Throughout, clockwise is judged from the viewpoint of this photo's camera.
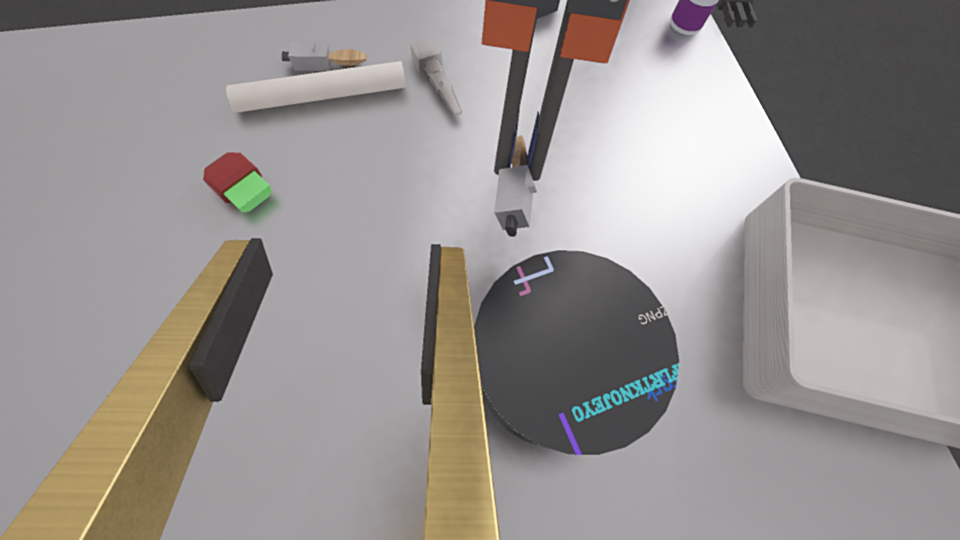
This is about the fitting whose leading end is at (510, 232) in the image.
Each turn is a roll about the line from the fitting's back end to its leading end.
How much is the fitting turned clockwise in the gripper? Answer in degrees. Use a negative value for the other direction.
-24.7
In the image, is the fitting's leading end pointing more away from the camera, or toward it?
Toward
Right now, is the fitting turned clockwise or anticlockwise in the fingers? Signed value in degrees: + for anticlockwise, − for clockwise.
+24.7
